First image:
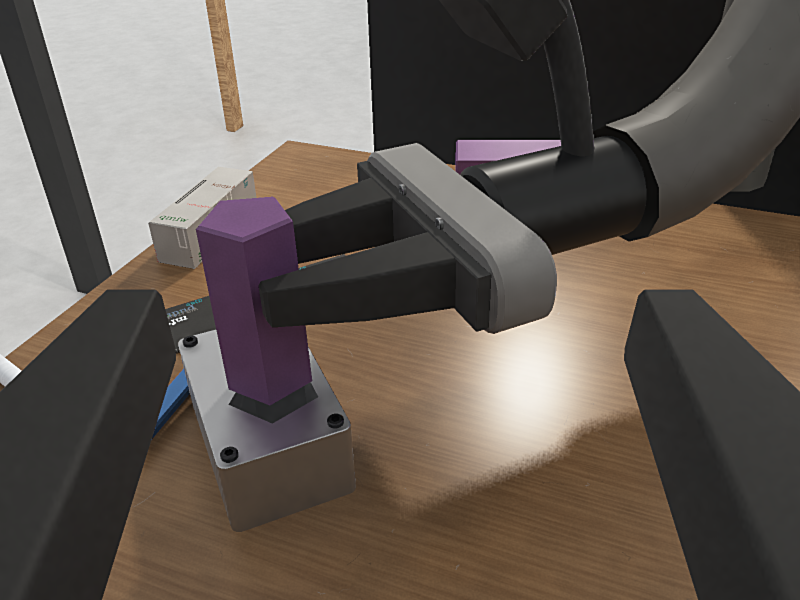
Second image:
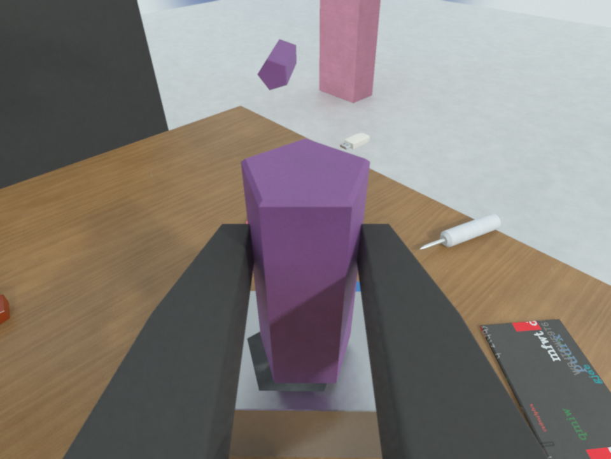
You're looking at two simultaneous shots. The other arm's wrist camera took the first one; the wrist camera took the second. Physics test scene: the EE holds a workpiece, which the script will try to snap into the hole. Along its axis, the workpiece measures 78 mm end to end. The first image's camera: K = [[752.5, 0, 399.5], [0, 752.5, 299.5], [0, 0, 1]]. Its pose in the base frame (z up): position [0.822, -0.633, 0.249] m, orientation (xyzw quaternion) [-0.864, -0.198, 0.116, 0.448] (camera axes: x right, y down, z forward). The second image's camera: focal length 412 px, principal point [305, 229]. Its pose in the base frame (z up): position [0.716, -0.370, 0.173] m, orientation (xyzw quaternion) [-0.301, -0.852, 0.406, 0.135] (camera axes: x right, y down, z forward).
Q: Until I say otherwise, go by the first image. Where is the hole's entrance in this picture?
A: [274, 391]

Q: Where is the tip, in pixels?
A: [271, 378]

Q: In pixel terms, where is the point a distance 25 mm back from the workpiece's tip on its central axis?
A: [263, 331]

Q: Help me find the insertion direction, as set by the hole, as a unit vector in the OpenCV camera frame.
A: [0.02, 0.82, 0.57]

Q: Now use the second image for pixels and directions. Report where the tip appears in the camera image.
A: [305, 348]

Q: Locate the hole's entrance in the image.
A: [293, 352]

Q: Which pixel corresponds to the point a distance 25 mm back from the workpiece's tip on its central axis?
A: [305, 304]

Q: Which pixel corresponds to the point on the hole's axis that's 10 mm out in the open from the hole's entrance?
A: [292, 336]

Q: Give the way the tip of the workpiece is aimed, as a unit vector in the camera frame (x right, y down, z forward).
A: [0.00, 0.77, 0.63]

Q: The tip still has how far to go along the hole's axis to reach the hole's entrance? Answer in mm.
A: 3.0 mm

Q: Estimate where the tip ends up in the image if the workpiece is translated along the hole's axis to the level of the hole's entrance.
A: [305, 353]

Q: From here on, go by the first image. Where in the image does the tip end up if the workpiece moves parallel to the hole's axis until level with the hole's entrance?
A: [272, 384]

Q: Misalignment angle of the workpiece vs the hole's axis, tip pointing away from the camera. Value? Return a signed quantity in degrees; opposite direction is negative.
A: -1

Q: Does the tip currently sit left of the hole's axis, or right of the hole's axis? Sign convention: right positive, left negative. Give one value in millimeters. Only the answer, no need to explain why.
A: -0.4

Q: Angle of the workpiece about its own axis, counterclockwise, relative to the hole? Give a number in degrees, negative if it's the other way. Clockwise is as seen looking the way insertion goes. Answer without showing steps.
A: 1

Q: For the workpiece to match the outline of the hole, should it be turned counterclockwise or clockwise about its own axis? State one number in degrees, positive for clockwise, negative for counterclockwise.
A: 1

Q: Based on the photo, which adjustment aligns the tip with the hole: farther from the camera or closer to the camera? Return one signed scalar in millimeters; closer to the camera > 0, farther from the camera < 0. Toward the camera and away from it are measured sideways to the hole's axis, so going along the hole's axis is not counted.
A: 4.7

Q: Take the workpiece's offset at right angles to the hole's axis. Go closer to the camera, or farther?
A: Closer.

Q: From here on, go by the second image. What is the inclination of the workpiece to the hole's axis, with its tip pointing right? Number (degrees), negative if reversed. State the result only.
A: -1

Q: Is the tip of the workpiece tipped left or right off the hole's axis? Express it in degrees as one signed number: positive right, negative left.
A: -1
